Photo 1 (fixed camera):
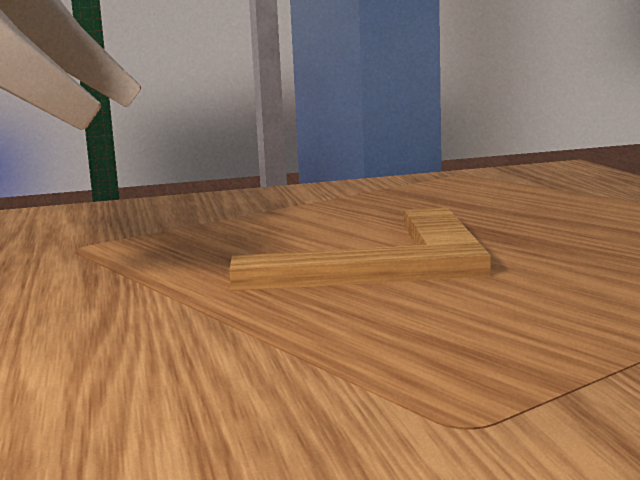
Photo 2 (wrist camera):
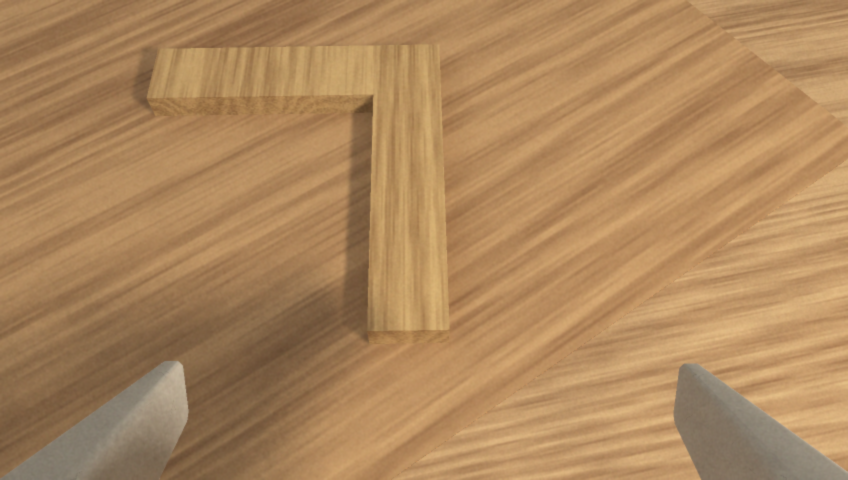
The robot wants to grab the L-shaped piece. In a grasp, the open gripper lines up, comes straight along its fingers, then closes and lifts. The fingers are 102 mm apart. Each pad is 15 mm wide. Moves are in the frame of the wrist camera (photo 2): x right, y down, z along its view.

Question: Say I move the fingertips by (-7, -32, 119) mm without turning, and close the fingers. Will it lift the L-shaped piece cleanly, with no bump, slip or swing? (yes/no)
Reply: yes
